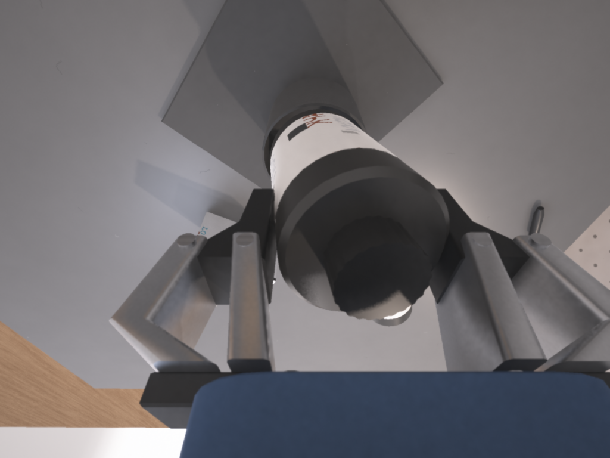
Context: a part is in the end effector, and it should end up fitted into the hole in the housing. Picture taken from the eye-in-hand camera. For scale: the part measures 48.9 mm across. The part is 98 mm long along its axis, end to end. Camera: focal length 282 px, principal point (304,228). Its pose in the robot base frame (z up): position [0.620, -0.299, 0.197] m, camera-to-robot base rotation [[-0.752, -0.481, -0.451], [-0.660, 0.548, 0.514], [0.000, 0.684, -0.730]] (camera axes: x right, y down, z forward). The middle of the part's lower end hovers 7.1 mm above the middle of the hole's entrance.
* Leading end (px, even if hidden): (316,157)
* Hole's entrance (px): (316,158)
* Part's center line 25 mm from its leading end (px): (325,174)
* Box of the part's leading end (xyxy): [273, 112, 357, 196]
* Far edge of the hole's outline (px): (318,200)
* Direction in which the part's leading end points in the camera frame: [-0.13, -0.52, 0.84]
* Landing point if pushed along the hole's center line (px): (315,151)

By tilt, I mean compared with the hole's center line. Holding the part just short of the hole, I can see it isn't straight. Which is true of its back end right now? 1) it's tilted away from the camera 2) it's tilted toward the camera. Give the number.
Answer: 2

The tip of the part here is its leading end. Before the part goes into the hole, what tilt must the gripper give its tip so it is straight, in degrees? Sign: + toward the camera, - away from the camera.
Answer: +10.8°

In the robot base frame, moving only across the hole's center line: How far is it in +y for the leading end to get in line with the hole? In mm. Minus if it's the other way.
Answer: 3.3

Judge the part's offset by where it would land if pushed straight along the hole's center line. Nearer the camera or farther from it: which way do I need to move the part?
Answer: Farther from it.

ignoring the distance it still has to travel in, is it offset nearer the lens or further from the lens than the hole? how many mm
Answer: nearer the lens, 4.6 mm

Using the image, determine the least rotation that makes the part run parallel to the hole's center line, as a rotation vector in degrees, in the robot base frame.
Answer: [-13, -2, 0]

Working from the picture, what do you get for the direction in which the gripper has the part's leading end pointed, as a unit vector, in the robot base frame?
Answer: [-0.03, 0.23, -0.97]

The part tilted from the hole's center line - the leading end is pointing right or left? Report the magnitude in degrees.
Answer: 8.2° left

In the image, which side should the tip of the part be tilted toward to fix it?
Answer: Right

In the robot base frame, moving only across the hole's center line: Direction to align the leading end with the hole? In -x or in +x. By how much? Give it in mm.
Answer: 3.2 mm -x
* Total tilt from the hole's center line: 13.6°
